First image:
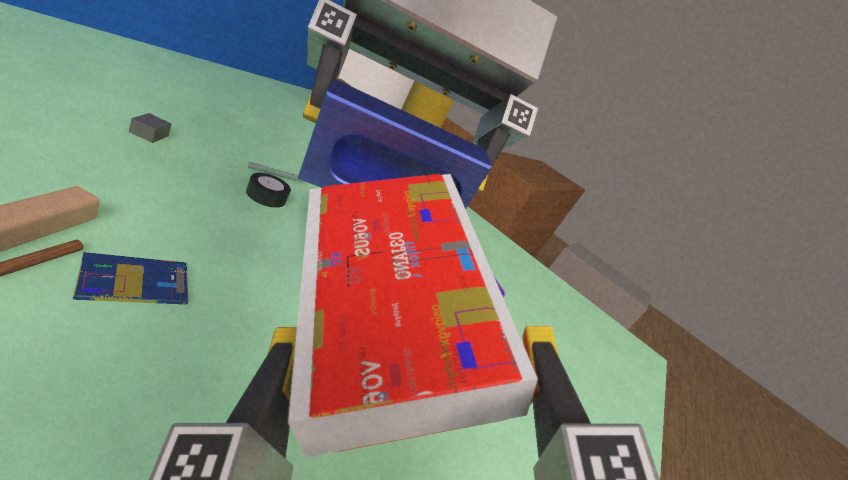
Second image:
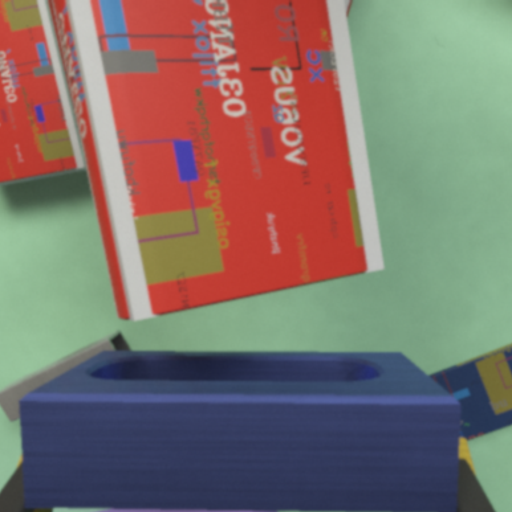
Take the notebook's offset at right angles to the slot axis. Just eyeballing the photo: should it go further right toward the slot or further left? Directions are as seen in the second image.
It should go further left.
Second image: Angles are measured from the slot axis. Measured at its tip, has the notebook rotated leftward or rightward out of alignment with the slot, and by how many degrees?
Rightward, 9.7°
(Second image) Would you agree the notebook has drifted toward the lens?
No
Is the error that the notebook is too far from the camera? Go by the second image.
Yes
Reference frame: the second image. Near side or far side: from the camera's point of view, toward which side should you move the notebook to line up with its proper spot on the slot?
Near side
